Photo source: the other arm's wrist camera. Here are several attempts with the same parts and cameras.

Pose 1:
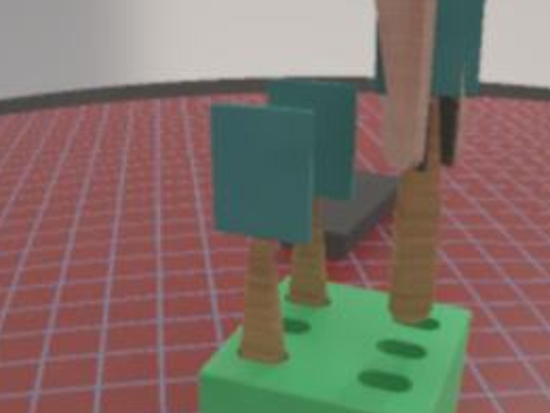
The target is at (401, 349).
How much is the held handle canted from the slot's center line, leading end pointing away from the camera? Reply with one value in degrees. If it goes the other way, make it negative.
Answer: 3
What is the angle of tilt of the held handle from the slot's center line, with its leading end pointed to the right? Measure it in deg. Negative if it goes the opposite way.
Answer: 1
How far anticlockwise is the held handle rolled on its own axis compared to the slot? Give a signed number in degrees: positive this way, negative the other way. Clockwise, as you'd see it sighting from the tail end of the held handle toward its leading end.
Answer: 28

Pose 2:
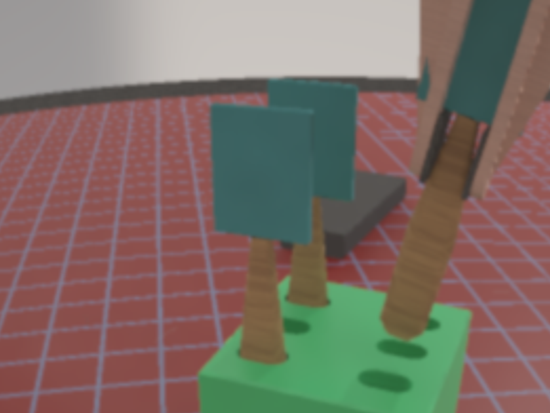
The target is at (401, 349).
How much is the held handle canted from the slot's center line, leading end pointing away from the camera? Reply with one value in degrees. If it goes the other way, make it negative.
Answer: 6
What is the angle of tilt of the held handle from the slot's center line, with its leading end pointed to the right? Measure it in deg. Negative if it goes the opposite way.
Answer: -10
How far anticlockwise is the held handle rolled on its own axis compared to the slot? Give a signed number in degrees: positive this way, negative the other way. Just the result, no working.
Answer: 1

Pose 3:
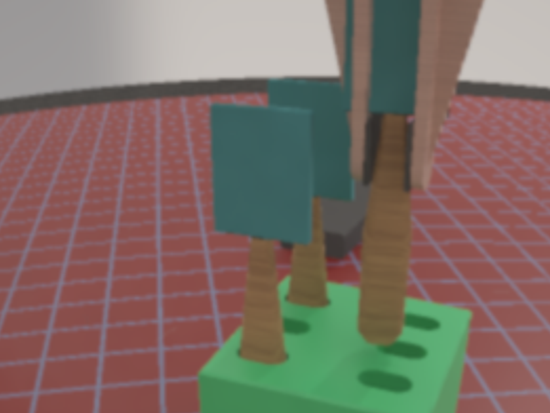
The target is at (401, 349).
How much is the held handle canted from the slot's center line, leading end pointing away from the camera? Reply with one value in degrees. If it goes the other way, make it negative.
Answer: 0
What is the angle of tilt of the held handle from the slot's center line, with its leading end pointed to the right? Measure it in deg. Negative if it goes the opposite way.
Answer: 0
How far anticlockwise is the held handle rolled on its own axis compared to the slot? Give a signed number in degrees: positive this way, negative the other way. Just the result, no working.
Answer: 15

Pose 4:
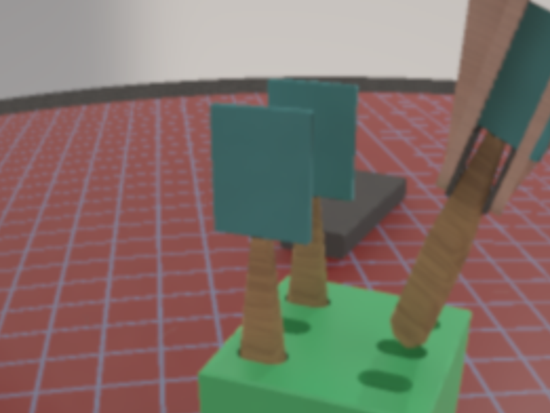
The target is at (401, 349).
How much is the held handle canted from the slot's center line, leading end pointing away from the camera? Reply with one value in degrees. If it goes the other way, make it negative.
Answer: 4
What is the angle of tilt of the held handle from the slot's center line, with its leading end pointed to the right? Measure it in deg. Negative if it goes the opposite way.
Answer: -16
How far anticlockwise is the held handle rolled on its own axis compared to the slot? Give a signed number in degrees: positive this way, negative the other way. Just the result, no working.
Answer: -28

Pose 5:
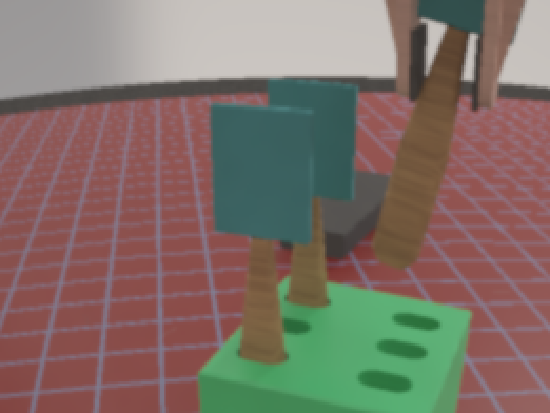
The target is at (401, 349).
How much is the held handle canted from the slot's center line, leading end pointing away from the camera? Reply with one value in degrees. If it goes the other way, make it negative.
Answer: 3
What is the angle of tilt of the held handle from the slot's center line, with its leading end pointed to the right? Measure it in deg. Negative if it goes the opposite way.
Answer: -10
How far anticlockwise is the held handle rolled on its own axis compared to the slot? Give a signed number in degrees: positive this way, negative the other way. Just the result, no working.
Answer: 0

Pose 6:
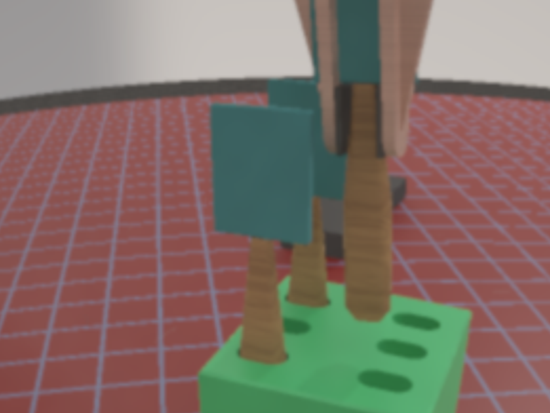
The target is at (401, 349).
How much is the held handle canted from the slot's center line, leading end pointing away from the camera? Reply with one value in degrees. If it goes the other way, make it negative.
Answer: -3
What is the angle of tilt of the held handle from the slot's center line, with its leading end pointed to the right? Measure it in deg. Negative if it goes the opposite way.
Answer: 4
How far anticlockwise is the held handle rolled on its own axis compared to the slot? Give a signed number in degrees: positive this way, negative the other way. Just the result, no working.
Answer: 2

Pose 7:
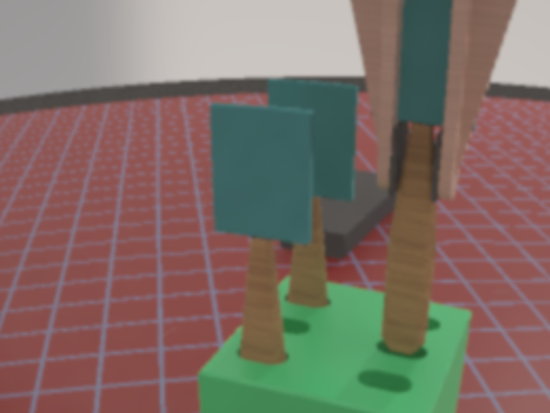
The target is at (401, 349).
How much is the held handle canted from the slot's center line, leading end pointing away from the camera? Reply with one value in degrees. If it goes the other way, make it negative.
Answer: 0
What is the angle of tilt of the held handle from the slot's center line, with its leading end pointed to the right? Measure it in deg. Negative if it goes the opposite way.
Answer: 0
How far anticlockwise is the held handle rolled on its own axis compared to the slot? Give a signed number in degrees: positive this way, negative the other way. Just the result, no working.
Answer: 0

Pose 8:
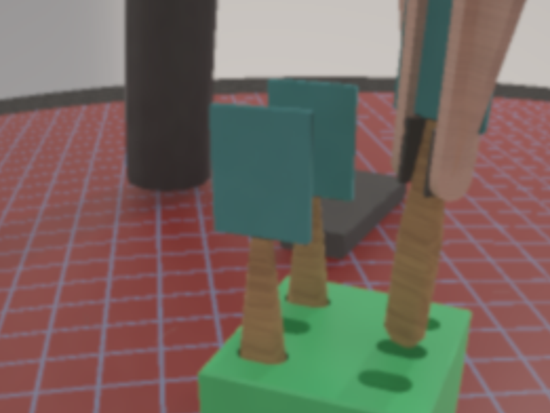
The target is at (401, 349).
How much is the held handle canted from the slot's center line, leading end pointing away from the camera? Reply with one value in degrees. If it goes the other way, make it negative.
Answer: 1
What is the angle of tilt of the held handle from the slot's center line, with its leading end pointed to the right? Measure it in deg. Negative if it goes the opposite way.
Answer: -3
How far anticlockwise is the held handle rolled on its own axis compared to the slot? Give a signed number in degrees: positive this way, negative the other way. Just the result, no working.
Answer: -19
